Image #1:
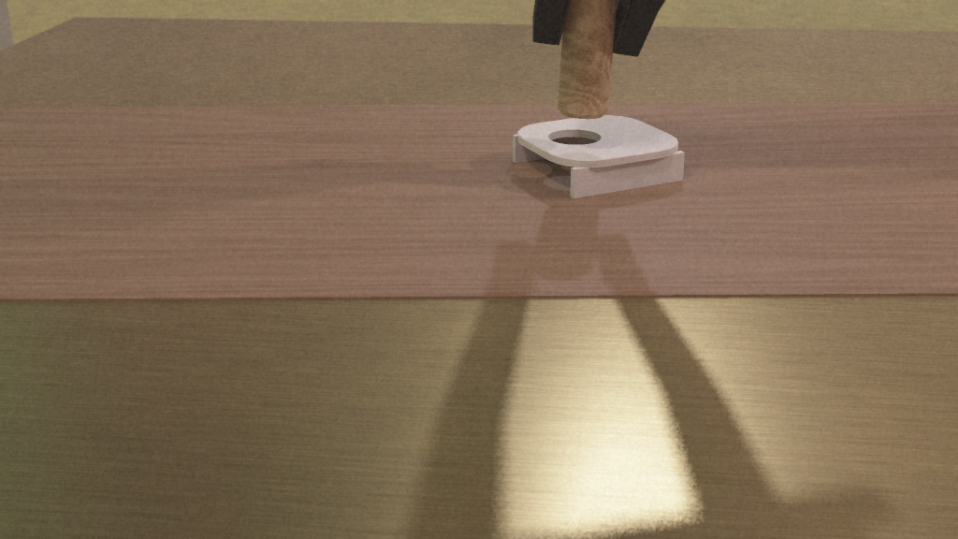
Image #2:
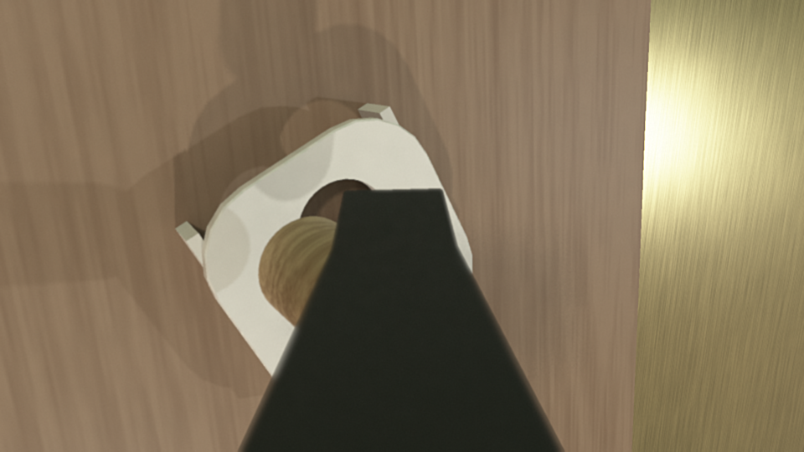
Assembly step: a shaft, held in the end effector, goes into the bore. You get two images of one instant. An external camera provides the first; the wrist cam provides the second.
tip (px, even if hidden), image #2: [303, 263]
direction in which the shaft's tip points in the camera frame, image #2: [-0.53, -0.25, 0.81]
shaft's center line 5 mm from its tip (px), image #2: [314, 271]
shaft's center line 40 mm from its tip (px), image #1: [589, 15]
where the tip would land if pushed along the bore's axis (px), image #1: [581, 147]
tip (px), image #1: [582, 114]
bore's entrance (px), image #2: [345, 227]
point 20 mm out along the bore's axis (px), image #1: [575, 91]

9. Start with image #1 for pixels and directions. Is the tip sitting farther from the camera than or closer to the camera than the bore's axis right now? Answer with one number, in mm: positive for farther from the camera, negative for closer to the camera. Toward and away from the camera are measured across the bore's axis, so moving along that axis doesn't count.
-15
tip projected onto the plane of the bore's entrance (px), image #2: [281, 247]
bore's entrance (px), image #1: [574, 137]

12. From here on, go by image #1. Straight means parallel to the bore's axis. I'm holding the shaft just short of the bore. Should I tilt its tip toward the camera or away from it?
Away from the camera.

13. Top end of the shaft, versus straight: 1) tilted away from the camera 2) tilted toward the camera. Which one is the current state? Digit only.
1

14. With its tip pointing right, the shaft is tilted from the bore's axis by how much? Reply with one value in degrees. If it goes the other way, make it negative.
-2.3
